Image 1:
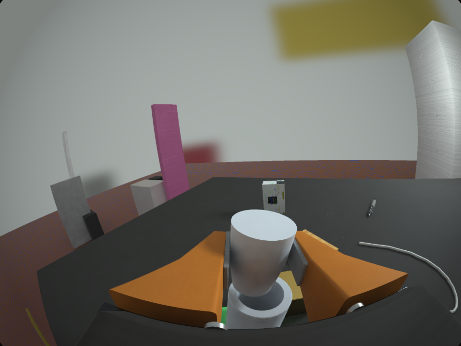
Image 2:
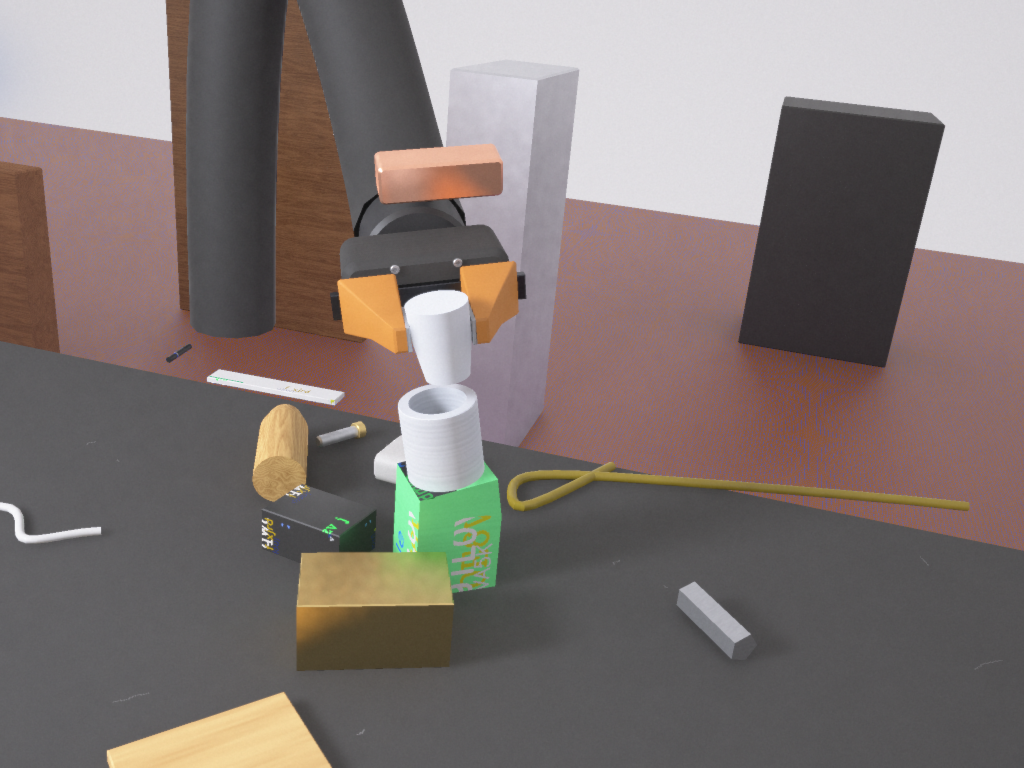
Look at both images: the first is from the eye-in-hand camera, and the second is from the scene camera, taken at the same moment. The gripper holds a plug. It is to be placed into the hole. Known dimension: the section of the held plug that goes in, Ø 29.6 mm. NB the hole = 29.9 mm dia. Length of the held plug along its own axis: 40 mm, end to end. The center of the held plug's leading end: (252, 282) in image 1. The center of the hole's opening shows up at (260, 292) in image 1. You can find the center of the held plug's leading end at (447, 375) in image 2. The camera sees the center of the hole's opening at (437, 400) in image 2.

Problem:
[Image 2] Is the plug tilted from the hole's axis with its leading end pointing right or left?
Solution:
Right
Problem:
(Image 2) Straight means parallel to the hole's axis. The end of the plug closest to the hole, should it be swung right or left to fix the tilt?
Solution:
It should be swung left.
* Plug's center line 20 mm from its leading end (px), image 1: (258, 256)
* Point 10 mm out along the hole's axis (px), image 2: (435, 382)
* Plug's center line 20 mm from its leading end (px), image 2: (442, 339)
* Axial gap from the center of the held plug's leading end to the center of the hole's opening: 12 mm
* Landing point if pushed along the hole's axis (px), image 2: (450, 396)
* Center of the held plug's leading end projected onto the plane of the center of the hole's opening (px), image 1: (249, 294)
